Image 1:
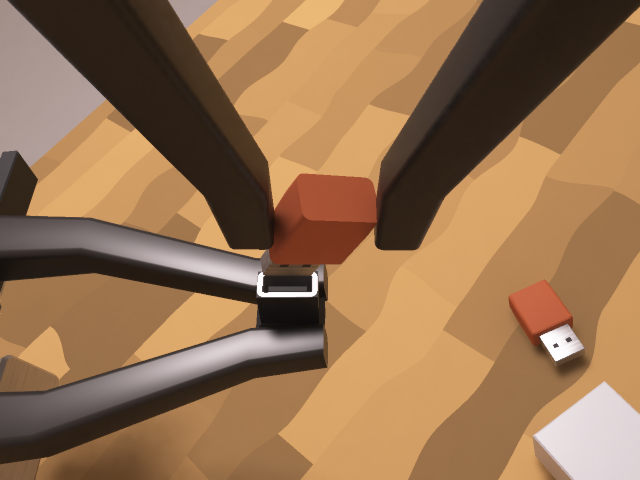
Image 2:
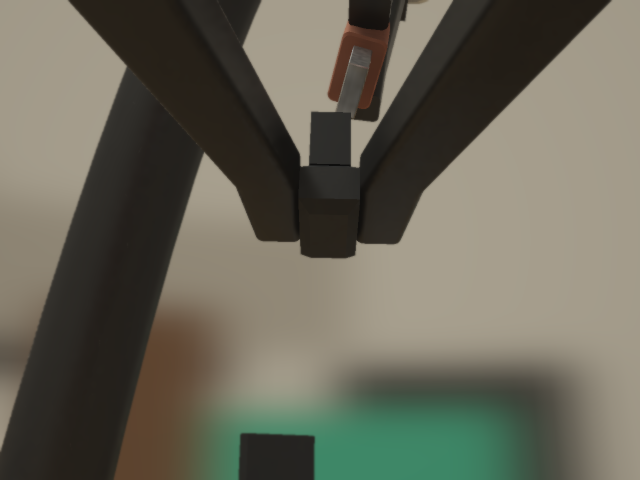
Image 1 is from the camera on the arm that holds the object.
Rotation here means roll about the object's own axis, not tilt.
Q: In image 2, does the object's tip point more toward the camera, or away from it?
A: toward

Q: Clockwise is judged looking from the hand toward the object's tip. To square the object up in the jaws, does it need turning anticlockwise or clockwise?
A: clockwise

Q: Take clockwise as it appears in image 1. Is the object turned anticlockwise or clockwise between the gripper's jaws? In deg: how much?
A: 10.3° anticlockwise
